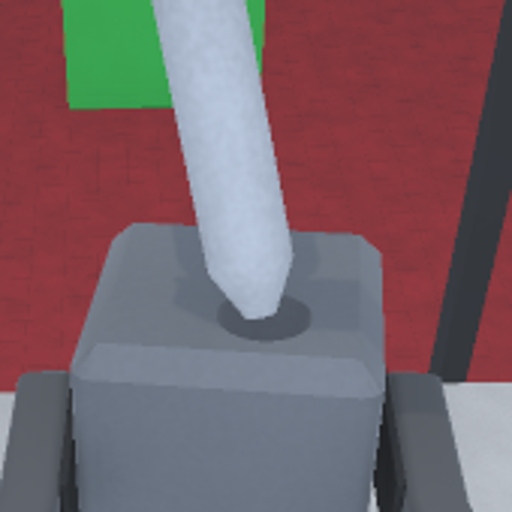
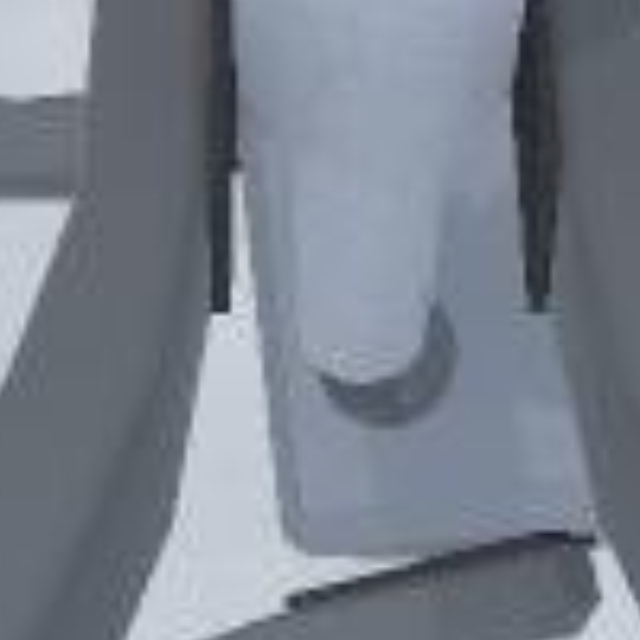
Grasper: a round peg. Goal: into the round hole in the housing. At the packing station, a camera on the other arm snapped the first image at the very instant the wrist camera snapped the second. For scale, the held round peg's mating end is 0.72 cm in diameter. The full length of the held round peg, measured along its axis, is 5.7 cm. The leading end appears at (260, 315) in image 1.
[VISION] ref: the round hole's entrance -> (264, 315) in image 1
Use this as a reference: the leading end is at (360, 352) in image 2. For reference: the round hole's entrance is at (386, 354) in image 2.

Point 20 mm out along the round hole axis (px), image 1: (277, 85)
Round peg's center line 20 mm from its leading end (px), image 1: (212, 71)
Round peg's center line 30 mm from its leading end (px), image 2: (372, 94)
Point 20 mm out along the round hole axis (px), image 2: (256, 318)
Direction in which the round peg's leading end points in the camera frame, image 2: [0.01, 0.44, 0.90]
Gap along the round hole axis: 0.0007 m
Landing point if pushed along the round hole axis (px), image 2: (364, 353)
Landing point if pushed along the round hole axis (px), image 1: (260, 323)
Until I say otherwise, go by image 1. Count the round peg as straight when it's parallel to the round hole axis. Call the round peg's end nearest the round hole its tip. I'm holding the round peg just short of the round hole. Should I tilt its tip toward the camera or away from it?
Away from the camera.
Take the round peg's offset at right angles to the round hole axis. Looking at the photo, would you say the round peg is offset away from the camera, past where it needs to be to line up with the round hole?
No
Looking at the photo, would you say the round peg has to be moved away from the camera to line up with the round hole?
Yes
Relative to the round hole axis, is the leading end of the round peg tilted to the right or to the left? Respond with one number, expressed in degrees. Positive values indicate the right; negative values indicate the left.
14.3
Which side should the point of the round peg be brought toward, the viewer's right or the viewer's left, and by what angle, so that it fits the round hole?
The viewer's left, 14.3°
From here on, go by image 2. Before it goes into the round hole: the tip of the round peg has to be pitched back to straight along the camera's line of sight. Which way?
Toward the lens
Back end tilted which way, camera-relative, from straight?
Toward the camera.
